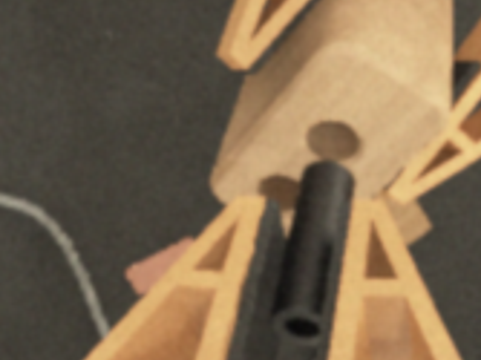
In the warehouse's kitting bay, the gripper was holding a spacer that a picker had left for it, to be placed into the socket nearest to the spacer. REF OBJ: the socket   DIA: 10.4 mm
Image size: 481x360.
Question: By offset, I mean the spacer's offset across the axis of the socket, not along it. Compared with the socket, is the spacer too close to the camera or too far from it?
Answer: Too close
